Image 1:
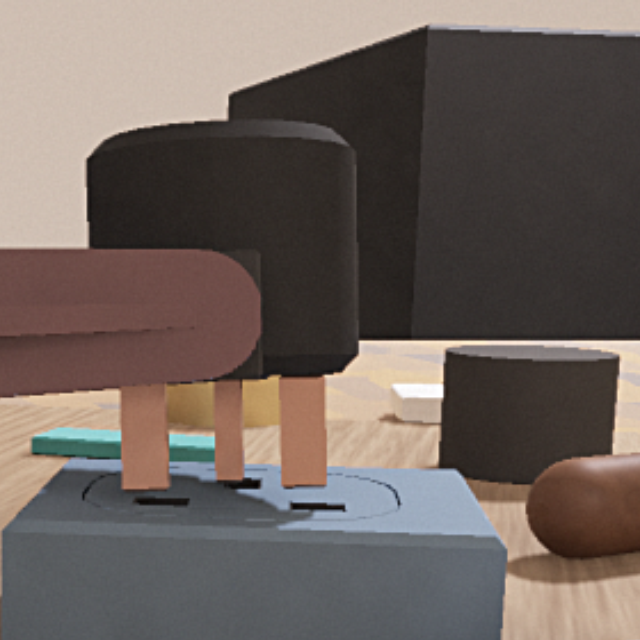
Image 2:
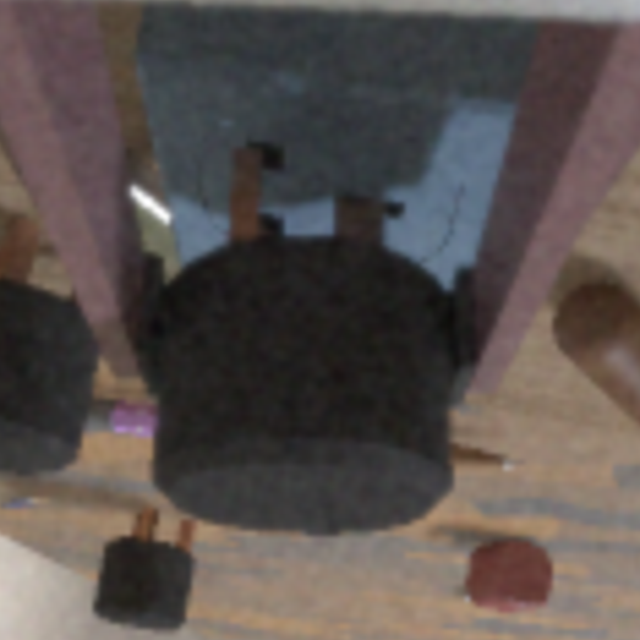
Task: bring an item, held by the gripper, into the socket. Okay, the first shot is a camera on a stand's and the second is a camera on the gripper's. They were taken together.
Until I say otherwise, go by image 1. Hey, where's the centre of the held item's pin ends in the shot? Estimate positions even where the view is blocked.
[228, 484]

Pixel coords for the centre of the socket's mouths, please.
[241, 492]

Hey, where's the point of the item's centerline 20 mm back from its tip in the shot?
[224, 346]

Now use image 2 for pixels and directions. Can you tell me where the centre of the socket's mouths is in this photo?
[326, 200]

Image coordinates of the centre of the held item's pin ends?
[311, 201]

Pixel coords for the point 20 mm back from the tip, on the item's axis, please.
[307, 316]

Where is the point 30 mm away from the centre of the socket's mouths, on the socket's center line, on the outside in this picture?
[299, 378]

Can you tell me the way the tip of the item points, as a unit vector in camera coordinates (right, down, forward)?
[0.02, -0.92, 0.40]

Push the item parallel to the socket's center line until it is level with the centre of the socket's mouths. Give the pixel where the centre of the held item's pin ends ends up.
[313, 193]

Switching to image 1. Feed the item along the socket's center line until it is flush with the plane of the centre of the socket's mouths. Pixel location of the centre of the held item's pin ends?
[227, 494]

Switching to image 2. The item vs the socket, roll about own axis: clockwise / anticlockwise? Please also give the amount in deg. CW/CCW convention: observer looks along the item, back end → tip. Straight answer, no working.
0°

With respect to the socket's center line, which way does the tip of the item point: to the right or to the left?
left

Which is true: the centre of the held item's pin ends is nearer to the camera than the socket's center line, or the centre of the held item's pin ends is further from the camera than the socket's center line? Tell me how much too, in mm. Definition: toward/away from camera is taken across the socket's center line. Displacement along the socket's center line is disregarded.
1.8 mm nearer

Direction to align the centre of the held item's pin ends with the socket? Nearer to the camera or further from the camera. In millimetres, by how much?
1.8 mm further

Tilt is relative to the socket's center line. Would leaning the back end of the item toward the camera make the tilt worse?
Yes

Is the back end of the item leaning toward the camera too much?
Yes
